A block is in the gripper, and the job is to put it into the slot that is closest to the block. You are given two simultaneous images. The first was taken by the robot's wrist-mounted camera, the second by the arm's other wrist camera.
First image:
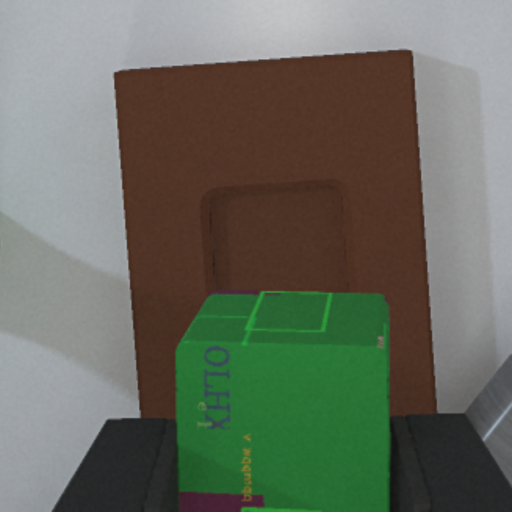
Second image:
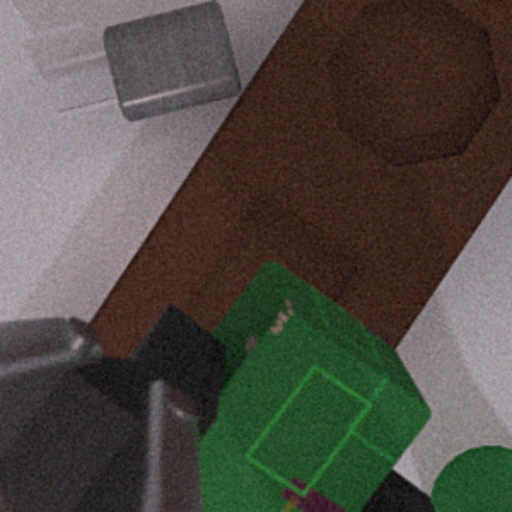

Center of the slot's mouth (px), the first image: [281, 292]
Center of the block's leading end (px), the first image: [299, 429]
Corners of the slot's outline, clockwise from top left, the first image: [207, 196], [341, 186], [355, 387], [222, 397]
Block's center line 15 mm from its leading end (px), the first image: [289, 475]
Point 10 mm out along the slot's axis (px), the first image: [281, 305]
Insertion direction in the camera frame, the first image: [-0.01, -0.03, 1.00]
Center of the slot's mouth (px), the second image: [260, 308]
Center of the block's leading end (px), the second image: [257, 403]
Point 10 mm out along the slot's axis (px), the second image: [260, 322]
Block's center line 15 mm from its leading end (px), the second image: [266, 449]
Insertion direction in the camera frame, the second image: [-0.01, -0.03, 1.00]
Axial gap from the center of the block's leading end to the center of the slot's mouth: 65 mm
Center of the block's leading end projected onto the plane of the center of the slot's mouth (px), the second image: [259, 291]
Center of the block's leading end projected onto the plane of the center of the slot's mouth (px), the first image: [294, 306]
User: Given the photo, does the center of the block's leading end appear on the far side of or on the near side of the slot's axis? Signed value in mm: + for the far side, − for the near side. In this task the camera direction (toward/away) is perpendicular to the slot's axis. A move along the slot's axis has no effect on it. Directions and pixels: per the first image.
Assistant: 3
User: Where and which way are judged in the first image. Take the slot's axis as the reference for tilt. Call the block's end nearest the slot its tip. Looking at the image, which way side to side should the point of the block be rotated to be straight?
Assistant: Left
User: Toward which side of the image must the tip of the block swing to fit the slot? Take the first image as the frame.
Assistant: Left
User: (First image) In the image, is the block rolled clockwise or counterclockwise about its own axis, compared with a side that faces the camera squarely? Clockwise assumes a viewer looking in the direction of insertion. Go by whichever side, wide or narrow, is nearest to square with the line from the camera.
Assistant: Counterclockwise
